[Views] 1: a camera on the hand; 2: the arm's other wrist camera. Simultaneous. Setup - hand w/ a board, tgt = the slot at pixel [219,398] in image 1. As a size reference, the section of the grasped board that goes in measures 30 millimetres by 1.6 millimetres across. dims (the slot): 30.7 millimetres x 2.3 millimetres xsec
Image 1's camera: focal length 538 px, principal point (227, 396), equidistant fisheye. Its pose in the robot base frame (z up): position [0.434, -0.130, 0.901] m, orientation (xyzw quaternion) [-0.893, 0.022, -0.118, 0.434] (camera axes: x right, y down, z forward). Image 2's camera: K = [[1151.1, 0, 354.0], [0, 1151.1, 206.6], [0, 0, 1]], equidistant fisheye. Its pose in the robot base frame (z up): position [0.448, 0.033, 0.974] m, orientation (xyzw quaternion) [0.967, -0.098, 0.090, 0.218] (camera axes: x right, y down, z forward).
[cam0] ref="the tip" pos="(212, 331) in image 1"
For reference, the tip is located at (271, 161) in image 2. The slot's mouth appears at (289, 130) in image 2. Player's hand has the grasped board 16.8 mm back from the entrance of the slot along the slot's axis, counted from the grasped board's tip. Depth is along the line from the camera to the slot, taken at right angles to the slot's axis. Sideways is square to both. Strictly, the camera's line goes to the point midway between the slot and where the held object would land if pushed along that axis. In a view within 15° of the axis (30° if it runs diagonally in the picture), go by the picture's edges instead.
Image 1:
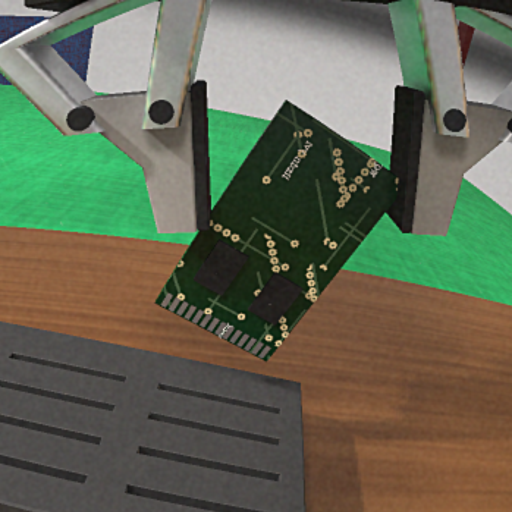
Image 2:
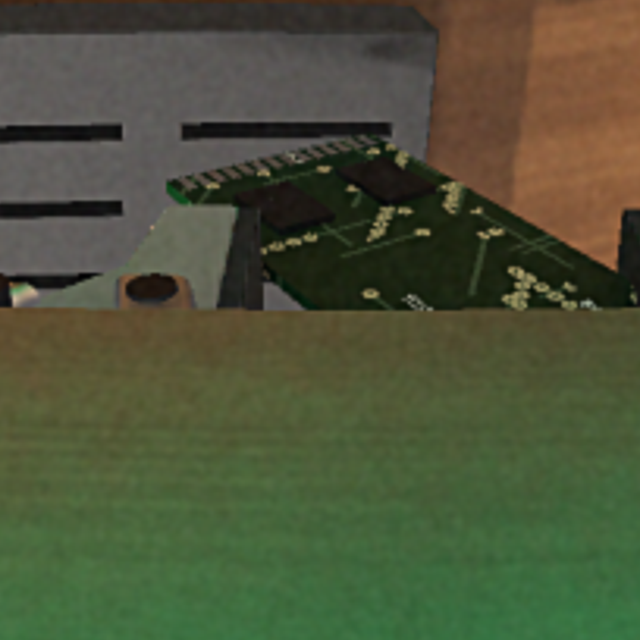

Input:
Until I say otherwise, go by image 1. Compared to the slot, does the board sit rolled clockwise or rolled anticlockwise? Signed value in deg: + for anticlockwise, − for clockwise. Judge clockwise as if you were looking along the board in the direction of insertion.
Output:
4

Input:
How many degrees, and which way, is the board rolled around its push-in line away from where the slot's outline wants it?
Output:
4° counterclockwise.

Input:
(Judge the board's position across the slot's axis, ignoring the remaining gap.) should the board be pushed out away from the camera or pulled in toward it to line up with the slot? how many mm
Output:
pulled in toward the camera, 1.9 mm
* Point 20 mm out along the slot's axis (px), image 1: (236, 329)
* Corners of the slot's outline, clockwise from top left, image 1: (159, 383), (280, 408), (280, 413), (157, 388)
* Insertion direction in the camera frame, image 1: [-0.19, 0.78, 0.60]
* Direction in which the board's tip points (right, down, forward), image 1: [-0.52, 0.67, 0.53]
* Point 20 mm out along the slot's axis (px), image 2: (315, 184)
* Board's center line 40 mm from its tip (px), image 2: (464, 290)
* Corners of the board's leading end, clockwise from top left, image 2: (165, 180), (369, 132), (369, 143), (165, 192)
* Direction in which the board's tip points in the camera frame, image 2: [-0.54, -0.36, 0.76]
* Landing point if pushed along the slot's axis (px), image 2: (254, 117)
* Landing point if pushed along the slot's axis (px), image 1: (200, 389)

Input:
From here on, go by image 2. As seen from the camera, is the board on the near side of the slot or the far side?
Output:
near

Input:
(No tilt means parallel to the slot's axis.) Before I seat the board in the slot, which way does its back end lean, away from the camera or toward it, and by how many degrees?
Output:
Away from the camera, by 8 degrees.

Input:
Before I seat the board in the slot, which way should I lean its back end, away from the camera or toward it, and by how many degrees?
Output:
Toward the camera, by 8 degrees.

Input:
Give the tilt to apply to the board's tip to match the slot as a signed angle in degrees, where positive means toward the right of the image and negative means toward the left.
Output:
+19°

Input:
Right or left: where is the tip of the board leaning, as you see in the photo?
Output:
left
